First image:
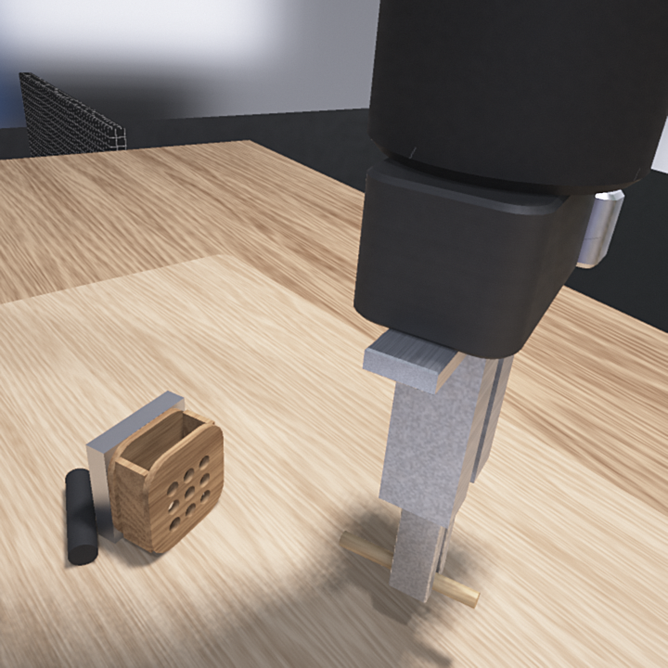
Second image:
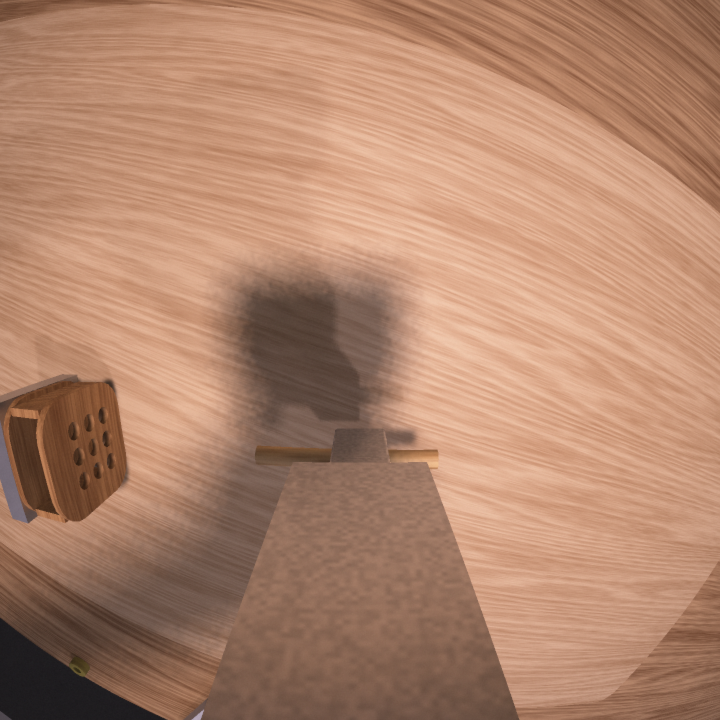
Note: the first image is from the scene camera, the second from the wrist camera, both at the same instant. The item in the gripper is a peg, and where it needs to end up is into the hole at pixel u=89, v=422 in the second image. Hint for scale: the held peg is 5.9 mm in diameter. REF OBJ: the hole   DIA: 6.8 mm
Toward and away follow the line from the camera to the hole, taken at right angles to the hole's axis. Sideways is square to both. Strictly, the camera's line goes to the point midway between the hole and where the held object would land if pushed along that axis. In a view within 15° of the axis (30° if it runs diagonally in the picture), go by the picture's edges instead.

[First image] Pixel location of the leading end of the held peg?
(342, 538)

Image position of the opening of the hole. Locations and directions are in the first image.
(204, 480)

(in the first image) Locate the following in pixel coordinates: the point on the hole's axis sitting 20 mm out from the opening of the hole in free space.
(241, 498)

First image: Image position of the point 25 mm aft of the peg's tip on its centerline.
(401, 565)

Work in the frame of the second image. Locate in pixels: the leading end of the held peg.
(257, 455)

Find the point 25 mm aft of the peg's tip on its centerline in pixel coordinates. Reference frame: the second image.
(338, 458)

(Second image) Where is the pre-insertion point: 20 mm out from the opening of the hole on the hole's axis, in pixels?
(130, 426)

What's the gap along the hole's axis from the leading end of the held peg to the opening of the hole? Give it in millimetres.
71.0 mm

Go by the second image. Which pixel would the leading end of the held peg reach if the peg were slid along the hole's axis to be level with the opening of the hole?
(77, 439)

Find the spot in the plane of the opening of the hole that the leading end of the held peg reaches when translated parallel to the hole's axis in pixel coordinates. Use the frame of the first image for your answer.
(198, 468)

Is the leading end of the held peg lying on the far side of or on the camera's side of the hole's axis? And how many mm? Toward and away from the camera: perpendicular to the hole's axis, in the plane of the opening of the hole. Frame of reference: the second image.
7.0 mm to the camera's side

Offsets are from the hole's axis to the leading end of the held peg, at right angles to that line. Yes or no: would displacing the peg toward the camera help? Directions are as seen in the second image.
No

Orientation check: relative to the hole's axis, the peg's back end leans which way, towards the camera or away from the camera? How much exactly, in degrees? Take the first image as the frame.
1 degree towards

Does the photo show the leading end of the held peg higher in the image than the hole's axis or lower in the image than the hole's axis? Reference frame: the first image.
higher

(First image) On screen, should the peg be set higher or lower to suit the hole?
lower
